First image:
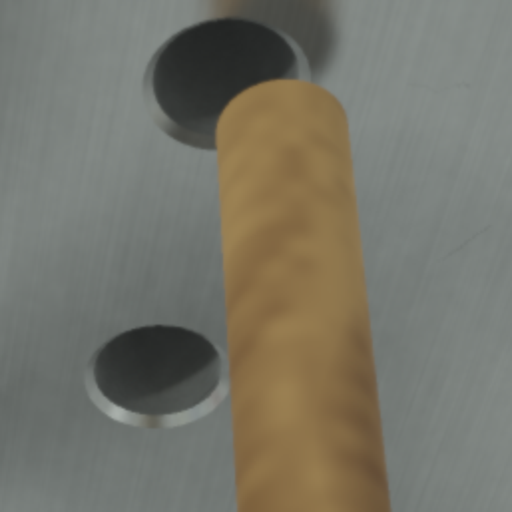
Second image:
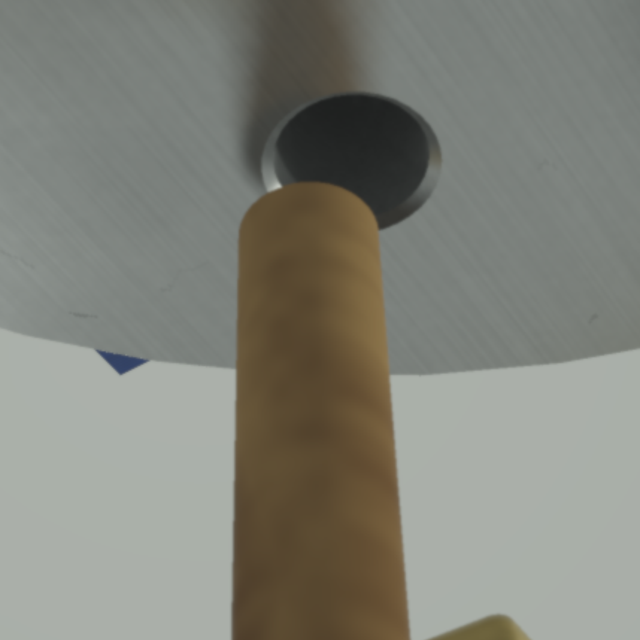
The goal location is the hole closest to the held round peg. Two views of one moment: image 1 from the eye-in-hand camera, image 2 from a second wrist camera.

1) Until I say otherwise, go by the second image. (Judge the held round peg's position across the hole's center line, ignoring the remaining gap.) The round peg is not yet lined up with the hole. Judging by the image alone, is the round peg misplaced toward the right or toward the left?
Toward the left

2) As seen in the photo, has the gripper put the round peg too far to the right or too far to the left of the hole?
It has put it too far to the left.

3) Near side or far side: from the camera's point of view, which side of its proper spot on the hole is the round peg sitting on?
Far side

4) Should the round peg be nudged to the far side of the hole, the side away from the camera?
No

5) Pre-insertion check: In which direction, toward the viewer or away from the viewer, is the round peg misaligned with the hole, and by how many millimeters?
Away from the viewer, 2.0 mm
